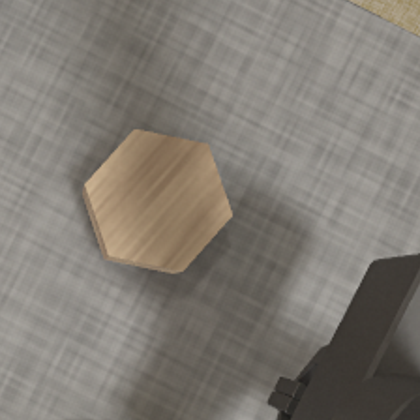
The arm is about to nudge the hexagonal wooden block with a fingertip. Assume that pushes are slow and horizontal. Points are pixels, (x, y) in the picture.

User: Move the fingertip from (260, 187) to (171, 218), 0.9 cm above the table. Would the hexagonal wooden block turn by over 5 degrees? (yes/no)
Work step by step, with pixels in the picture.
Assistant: In the picture, it goes mostly left.
The center of mass is at (154, 203).
The push's line passes below the center of mass.
Pushing left, below the center of mass, turns it clockwise.
Answer: yes
